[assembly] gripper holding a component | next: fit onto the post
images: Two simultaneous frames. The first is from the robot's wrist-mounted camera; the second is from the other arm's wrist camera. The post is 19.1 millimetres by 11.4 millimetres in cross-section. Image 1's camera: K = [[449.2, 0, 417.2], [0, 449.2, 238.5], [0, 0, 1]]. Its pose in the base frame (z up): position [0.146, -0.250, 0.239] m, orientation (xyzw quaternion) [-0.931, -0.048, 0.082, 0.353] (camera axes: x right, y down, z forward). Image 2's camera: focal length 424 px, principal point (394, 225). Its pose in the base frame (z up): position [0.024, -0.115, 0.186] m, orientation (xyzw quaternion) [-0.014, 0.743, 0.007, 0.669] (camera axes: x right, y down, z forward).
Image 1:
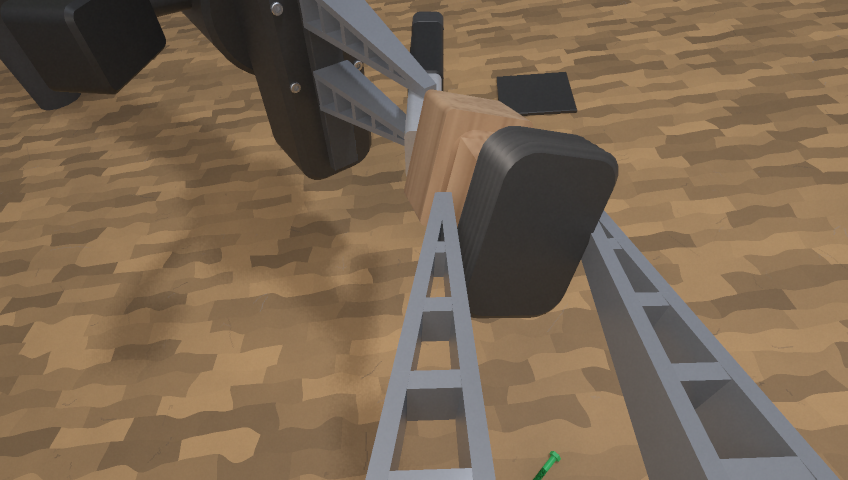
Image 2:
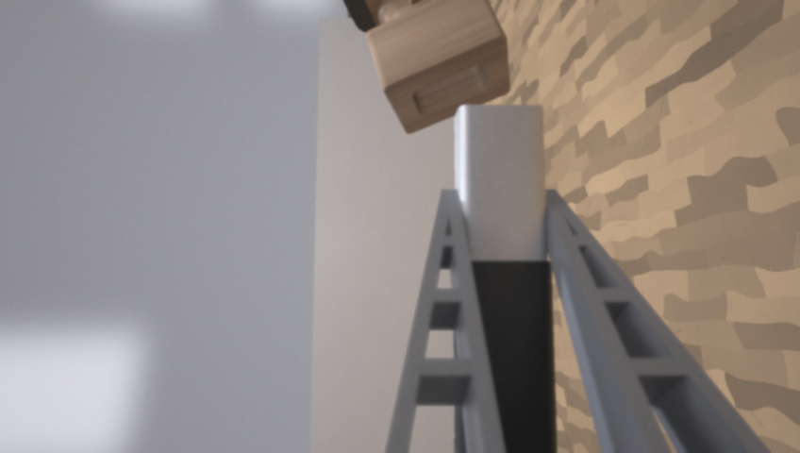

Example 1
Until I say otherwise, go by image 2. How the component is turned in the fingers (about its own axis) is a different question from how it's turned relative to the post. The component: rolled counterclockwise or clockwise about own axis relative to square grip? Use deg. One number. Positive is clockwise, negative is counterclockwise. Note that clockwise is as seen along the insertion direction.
12
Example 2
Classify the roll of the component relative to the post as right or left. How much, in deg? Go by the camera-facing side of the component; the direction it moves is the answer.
15 degrees left
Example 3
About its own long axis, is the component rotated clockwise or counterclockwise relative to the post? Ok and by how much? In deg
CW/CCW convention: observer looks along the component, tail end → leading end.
15 degrees clockwise
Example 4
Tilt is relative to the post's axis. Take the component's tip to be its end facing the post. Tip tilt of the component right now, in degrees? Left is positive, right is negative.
-18°
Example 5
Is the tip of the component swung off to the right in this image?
Yes.
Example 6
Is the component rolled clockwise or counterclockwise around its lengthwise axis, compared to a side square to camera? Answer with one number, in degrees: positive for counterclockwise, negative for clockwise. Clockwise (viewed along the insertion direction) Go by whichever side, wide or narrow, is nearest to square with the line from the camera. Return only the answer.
3
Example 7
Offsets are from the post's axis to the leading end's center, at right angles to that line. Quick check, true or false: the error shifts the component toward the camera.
False
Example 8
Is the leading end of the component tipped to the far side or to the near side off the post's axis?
Near side
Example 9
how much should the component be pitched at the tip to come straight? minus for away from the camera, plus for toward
-15°
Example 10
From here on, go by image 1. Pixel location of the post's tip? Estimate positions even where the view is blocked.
(422, 156)
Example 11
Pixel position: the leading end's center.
(451, 149)
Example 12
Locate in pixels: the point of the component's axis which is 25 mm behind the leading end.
(485, 186)
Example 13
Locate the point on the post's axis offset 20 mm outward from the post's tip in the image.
(421, 200)
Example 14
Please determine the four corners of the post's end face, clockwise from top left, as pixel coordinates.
(403, 130), (441, 131), (440, 179), (406, 179)
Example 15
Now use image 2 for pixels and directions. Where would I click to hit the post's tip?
(496, 113)
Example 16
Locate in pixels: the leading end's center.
(451, 91)
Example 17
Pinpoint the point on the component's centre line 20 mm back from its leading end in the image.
(428, 34)
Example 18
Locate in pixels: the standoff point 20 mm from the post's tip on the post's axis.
(495, 31)
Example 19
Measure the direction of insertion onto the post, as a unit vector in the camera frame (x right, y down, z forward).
[0.00, 1.00, -0.08]
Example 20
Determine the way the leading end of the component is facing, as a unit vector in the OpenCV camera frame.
[0.26, 0.89, -0.37]
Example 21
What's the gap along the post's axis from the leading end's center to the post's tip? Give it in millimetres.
8.8 mm
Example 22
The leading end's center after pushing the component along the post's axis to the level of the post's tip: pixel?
(451, 124)
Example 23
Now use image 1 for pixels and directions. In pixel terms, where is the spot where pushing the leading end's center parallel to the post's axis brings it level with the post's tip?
(451, 131)
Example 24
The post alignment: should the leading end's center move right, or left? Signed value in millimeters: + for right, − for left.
-8.6
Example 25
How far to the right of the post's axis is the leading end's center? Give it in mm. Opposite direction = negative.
8.6
